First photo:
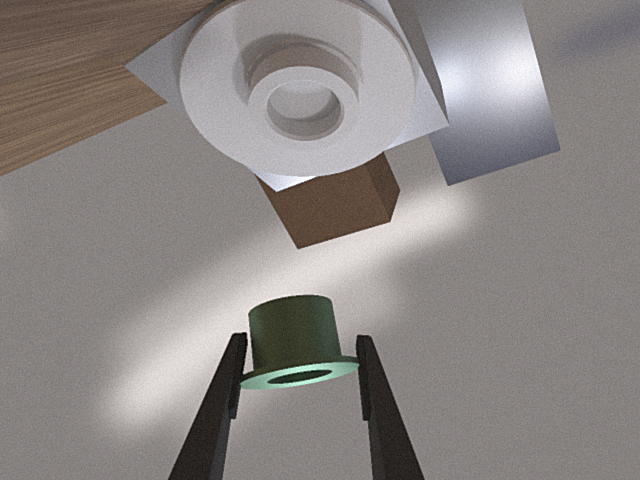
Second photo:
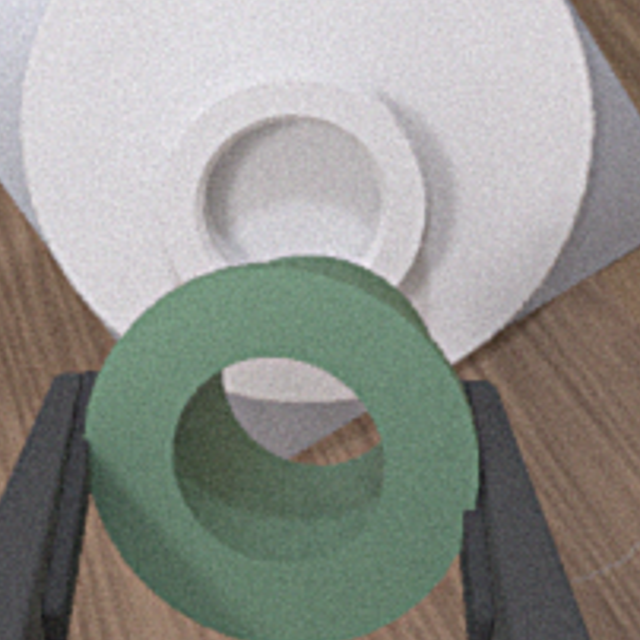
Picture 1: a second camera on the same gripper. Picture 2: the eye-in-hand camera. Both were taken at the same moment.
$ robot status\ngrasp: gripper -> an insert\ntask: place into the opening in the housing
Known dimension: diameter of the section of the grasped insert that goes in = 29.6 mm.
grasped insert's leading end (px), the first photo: [290, 309]
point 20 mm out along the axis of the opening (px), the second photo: [292, 245]
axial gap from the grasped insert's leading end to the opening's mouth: 87.7 mm
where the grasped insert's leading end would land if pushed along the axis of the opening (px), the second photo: [306, 173]
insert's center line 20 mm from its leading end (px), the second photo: [282, 448]
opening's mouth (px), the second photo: [292, 209]
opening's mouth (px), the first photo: [303, 112]
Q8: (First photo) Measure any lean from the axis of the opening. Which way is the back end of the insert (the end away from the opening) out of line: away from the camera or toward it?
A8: Away from the camera
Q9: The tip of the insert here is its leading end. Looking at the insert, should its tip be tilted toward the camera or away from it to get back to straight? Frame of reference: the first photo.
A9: away
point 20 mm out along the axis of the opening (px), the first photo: [302, 148]
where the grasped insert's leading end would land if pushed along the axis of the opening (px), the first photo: [298, 124]
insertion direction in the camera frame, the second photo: [-0.03, -0.20, 0.98]
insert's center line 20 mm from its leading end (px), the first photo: [298, 367]
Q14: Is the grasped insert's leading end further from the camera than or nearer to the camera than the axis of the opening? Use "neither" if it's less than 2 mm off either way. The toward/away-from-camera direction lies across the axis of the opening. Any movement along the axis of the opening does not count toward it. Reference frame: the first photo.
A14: further
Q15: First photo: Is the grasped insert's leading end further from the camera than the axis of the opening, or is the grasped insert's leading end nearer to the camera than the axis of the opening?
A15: further
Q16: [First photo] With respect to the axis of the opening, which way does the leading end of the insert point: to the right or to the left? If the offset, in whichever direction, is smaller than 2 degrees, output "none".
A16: left
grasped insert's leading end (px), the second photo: [313, 377]
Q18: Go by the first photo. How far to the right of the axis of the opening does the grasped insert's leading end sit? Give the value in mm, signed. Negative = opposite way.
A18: -2.1
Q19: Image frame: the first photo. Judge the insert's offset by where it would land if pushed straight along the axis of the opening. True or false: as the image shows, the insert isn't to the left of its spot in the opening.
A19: False
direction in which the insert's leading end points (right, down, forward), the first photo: [-0.16, -0.89, 0.43]
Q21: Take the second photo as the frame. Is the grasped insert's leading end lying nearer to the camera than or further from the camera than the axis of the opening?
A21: nearer
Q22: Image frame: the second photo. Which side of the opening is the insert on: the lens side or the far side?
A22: the lens side
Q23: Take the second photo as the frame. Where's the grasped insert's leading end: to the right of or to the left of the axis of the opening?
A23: right
